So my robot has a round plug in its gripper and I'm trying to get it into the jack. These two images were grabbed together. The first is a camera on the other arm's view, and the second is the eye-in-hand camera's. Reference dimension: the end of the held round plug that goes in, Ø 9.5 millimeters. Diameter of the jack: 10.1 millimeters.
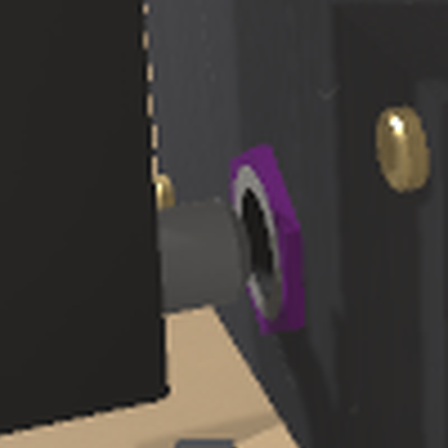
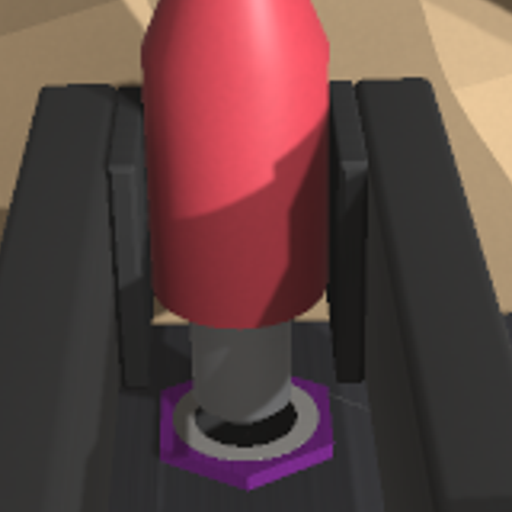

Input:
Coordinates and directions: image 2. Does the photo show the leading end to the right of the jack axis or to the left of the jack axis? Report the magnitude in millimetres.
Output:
0 mm
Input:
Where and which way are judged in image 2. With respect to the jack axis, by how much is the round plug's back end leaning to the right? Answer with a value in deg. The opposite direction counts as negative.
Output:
0.0
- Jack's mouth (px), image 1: (257, 243)
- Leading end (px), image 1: (241, 246)
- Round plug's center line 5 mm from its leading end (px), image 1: (188, 257)
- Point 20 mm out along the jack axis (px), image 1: (40, 285)
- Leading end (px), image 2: (243, 403)
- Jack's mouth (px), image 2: (245, 416)
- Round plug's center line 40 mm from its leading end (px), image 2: (234, 20)
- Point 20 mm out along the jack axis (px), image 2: (241, 239)
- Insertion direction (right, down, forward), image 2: [0.00, 0.94, 0.35]
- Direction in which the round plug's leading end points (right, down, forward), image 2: [0.00, 0.94, 0.35]
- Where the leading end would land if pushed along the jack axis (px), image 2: (243, 416)
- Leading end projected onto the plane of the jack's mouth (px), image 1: (258, 243)
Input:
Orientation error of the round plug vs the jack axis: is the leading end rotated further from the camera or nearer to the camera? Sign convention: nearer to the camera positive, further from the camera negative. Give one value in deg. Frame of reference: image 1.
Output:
-0.2
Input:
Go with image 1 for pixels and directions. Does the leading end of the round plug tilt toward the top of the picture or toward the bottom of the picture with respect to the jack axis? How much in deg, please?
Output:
Down, 0.3°
